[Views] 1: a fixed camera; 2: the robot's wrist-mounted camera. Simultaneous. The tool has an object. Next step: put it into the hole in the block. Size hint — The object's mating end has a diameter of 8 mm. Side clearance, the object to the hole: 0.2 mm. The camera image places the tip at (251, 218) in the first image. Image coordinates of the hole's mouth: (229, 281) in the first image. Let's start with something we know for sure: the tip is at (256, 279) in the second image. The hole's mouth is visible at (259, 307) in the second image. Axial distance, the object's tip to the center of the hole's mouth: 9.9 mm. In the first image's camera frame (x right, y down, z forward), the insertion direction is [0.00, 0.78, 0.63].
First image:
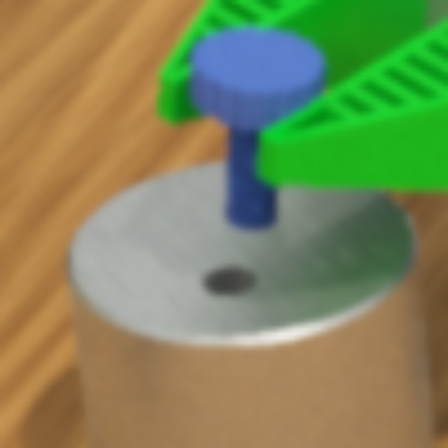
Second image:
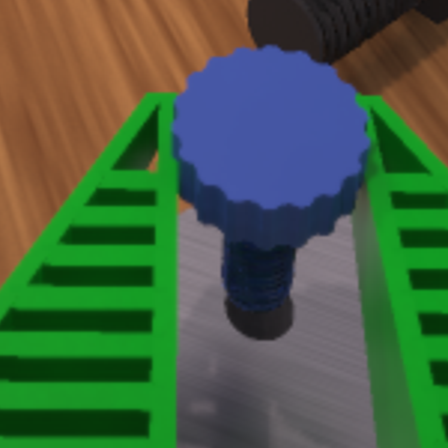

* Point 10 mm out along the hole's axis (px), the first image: (223, 223)
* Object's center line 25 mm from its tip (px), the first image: (257, 69)
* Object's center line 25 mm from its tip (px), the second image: (269, 132)
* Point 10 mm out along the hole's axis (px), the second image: (272, 251)
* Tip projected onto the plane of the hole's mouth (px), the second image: (244, 335)
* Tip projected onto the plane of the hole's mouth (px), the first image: (257, 276)
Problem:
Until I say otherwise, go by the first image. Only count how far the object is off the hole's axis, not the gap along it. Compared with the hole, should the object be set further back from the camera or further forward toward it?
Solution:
Further forward
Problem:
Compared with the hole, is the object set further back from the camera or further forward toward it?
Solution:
Further back
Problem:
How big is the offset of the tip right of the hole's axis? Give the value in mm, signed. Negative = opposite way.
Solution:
+4.1
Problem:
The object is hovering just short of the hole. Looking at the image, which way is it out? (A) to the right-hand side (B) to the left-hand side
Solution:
A
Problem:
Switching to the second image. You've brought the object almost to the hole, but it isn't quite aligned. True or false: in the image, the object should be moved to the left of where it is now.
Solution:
False
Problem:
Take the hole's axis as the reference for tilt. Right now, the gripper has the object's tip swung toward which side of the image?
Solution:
Right
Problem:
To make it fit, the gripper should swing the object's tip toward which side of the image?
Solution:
Left
